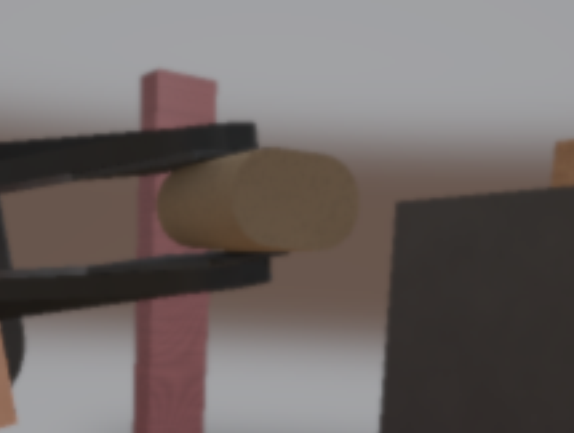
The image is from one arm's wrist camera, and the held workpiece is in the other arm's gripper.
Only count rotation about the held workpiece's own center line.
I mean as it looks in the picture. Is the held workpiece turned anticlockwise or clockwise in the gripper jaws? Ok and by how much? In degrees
Clockwise, 11°

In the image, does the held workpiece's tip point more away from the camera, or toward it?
Toward
